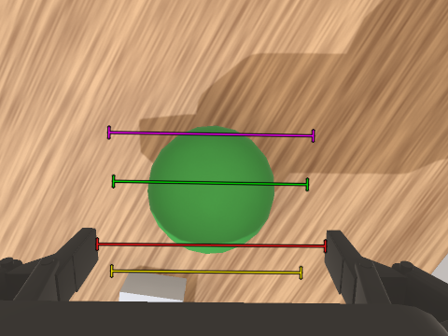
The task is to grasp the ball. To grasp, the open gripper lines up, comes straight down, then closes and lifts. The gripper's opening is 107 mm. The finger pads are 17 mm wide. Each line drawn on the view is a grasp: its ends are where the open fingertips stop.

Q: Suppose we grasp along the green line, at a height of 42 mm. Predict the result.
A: It's held firmly, and lifts cleanly.
